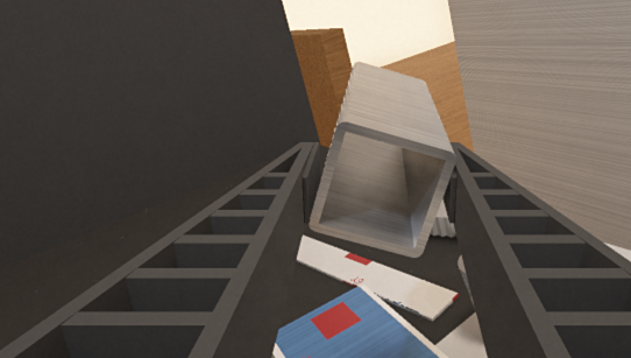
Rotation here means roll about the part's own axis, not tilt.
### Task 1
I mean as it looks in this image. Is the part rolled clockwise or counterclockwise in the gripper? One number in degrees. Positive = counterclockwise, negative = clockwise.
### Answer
-17
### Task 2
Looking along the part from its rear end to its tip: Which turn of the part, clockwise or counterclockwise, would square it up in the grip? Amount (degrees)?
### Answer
17° counterclockwise
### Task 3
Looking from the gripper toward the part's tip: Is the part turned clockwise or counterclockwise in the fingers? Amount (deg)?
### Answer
17° clockwise
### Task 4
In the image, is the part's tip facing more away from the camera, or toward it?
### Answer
away
